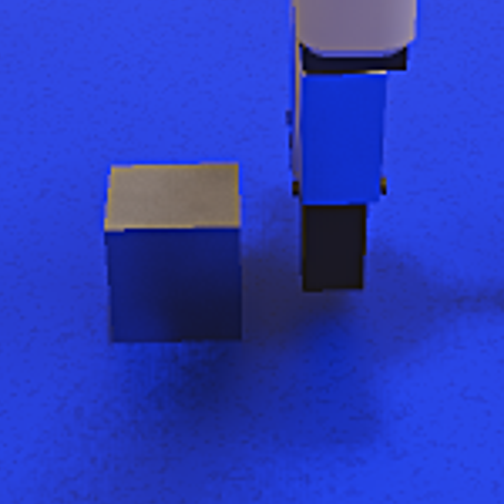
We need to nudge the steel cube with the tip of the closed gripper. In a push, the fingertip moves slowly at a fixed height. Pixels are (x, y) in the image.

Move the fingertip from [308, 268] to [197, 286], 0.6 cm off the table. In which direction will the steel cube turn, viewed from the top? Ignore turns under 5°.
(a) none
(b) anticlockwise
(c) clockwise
a
